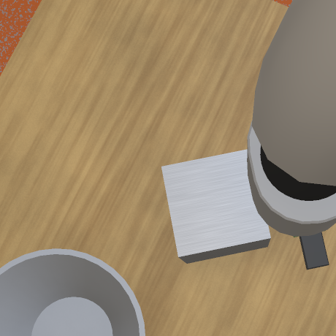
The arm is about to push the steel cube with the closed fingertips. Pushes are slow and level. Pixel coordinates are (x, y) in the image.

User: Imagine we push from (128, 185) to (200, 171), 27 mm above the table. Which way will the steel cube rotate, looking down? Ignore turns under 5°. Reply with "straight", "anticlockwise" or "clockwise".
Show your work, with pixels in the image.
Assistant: In the image, it goes mostly right.
The center of mass is at (217, 209).
The push's line passes above the center of mass.
Pushing right, above the center of mass, turns it clockwise.
Answer: clockwise
